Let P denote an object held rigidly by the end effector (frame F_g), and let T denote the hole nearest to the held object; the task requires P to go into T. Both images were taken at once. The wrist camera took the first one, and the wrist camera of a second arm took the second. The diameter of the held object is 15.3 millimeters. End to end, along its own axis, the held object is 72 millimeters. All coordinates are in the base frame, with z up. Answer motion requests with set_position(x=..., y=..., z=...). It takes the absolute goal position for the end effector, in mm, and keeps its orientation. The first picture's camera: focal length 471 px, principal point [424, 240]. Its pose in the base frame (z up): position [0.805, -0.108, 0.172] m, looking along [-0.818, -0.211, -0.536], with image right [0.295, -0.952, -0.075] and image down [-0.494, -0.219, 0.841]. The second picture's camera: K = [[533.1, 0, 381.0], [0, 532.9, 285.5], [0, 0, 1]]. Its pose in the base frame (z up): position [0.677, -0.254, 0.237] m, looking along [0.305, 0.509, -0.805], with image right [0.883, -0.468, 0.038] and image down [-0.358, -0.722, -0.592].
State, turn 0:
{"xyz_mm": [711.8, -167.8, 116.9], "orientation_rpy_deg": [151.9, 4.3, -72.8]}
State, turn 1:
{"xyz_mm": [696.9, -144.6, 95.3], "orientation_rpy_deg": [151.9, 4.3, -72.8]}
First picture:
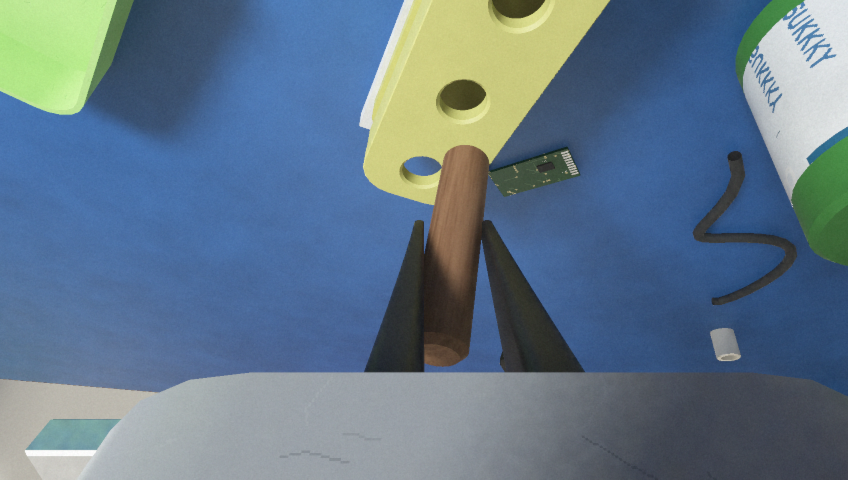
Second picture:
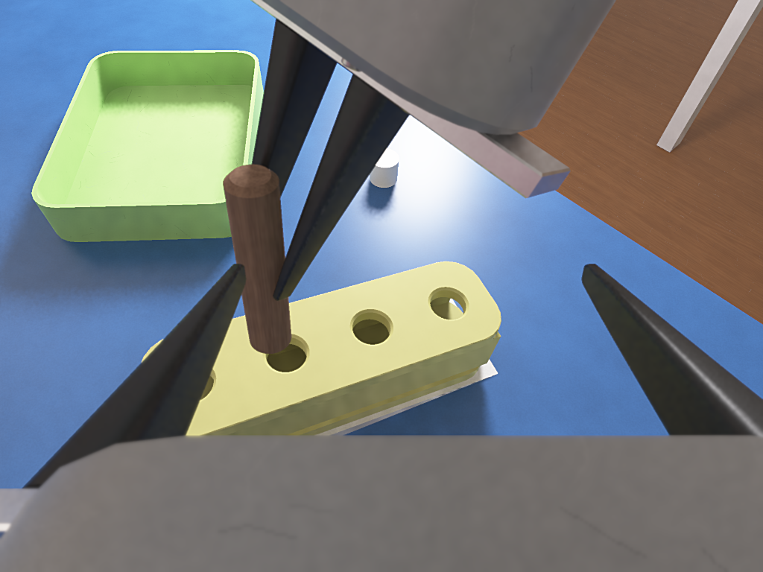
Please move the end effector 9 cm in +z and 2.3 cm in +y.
set_position(x=696.9, y=-121.6, z=185.3)
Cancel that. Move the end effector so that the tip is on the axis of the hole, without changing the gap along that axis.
set_position(x=703.7, y=-140.7, z=94.8)
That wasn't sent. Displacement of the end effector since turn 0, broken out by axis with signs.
[-14.9, 23.2, -21.6]
